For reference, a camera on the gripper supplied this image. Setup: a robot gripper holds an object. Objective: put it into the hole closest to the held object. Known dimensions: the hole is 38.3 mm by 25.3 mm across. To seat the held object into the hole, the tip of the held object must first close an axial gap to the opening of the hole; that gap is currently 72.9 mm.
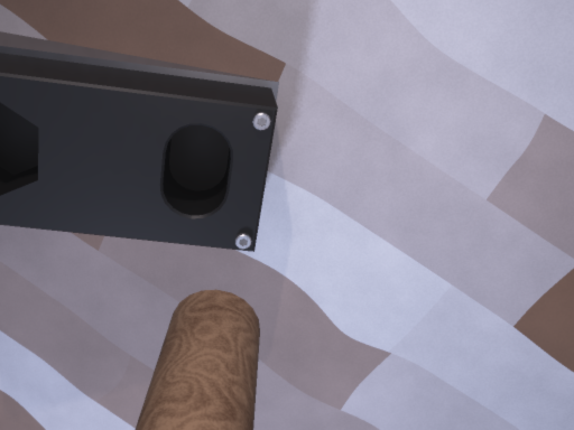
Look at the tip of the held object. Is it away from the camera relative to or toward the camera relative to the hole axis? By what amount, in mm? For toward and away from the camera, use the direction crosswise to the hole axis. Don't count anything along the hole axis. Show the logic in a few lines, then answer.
Leading end at [214, 347], hole at [196, 172]
Gap along the axis ≈ 72.9 mm
Pushed straight in, it lands at [219, 228]
Its miss has a component of 53.7 px away from the camera
Scale that way ≈ 2.28 px/mm
Offset = 53.7 / 2.28 = 23.6 mm
Answer: Away, 23.6 mm

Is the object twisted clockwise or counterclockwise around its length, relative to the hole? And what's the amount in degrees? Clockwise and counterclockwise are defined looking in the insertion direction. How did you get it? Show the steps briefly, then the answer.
Across its leading end, its midline runs from [170, 343] to [258, 351]
Matched to the hole, that would run from [171, 340] to [258, 354]
So it's rolled about 5° counterclockwise
Answer: Counterclockwise, 5°

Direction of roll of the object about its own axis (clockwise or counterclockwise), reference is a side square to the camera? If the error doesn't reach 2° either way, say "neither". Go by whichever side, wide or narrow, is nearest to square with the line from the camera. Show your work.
Across its leading end, its midline runs from [170, 343] to [258, 351]
Square to the camera, that would run from [171, 339] to [258, 355]
So it's rolled about 7° counterclockwise
Answer: Counterclockwise

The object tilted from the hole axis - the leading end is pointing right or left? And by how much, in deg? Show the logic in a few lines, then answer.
Leading end at [214, 347]
20 mm back along its center line: [205, 399]
If it were straight, that would be at [212, 401]
The difference has a component of 7.8 px left
At about 4.03 px/mm, that's 7.8 / 4.03 = 1.9 mm
Its tail end leans asin(1.9 / 20) = 5° that way, so its leading end points right
Answer: Right, 5°

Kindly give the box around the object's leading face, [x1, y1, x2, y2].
[170, 290, 260, 400]

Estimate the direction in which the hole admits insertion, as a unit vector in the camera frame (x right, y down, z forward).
[-0.03, -0.36, 0.93]

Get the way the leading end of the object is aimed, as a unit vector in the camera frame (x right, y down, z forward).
[0.06, -0.34, 0.94]

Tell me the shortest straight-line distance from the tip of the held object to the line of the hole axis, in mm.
25.9 mm
